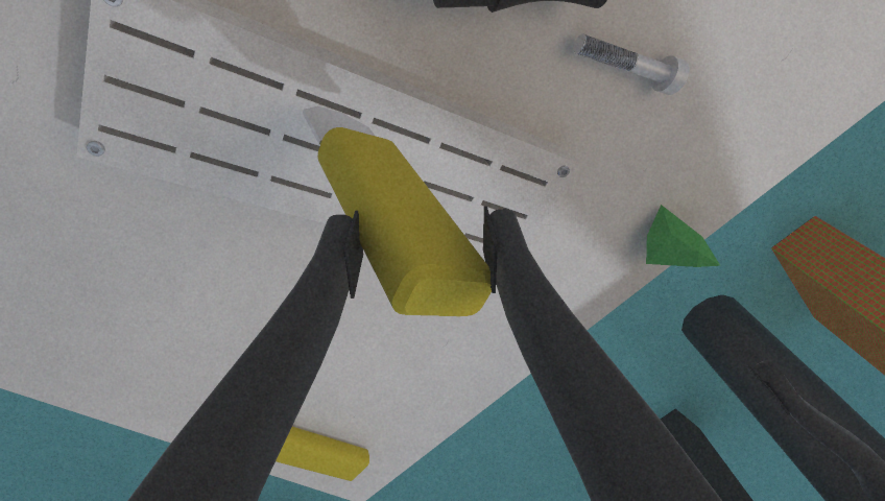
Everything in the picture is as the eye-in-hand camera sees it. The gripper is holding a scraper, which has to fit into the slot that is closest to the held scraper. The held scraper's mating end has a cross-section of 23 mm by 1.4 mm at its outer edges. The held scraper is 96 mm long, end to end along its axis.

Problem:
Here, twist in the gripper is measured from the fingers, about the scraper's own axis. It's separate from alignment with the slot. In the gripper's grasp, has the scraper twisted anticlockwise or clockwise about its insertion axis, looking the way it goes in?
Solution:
Clockwise

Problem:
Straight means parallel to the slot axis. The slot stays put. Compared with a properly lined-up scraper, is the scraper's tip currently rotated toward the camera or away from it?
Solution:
The tip is rotated 5° toward the camera.

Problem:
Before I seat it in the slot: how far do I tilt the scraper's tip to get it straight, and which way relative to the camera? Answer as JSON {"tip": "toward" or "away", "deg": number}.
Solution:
{"tip": "away", "deg": 5}

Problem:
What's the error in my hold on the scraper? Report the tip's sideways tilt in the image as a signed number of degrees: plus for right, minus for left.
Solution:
-13°

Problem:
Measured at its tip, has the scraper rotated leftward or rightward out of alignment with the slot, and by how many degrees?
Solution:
Leftward, 13°

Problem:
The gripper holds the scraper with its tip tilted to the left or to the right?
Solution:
The tip is tilted to the left.

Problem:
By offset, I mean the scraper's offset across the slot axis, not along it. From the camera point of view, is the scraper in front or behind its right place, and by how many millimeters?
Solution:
In front, 2 mm

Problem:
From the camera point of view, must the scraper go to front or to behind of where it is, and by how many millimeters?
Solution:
To behind, 2 mm

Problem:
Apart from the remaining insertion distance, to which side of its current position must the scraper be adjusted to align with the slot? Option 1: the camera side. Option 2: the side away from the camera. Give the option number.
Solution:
2
